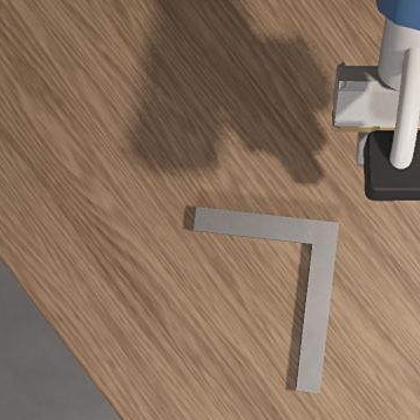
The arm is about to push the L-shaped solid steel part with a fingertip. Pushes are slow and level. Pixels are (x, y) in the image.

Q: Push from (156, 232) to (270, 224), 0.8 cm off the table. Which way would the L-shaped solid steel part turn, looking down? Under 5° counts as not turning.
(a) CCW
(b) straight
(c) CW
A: c
